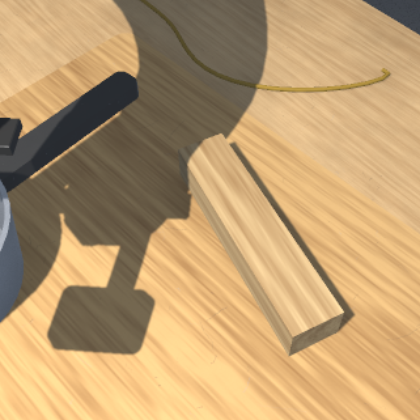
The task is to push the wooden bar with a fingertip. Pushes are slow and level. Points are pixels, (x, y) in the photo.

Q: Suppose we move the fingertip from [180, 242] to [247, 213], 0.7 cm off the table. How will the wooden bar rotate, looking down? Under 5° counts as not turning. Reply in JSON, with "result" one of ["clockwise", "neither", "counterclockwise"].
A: {"result": "clockwise"}
